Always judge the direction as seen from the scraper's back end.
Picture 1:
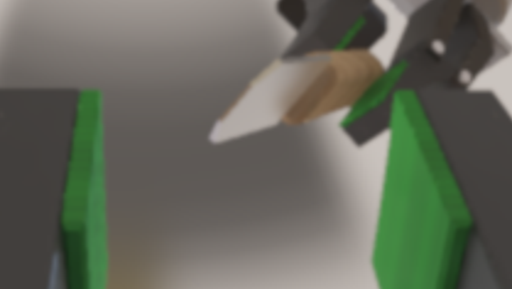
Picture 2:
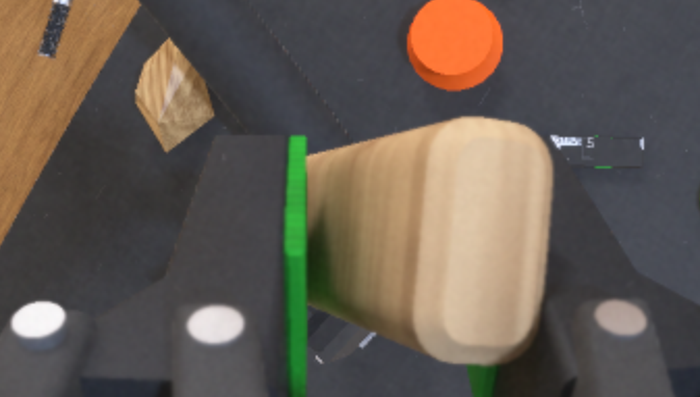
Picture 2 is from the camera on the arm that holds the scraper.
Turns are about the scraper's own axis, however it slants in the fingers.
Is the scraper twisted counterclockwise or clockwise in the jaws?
Clockwise
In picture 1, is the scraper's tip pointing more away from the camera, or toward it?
Toward
